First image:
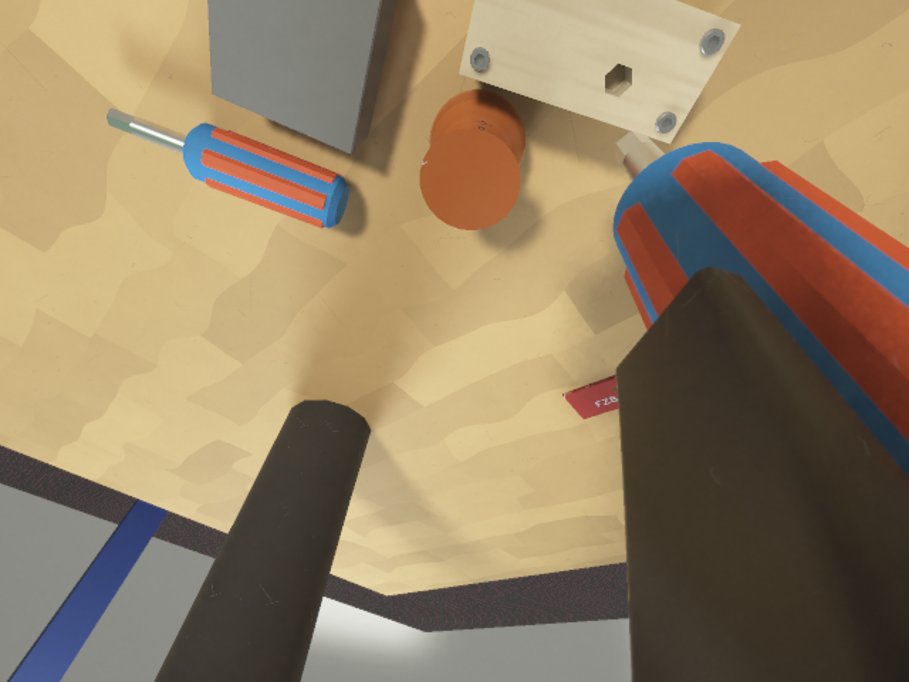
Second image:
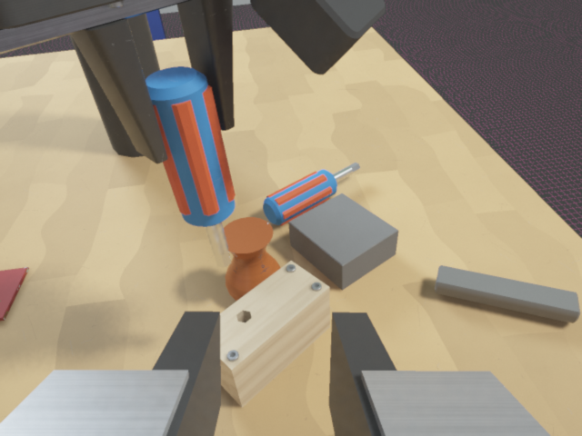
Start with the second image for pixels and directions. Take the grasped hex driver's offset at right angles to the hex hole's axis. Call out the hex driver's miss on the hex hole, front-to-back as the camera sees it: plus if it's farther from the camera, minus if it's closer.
+8 mm
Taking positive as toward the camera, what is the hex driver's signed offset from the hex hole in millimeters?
-8 mm
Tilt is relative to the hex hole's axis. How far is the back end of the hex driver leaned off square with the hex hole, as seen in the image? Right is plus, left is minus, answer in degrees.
-2°
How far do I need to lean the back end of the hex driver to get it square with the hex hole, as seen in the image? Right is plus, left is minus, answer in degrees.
2°
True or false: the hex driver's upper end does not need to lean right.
false
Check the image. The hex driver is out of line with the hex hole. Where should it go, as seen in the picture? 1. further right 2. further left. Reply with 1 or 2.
1
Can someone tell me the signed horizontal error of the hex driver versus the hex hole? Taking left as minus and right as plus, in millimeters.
-4 mm
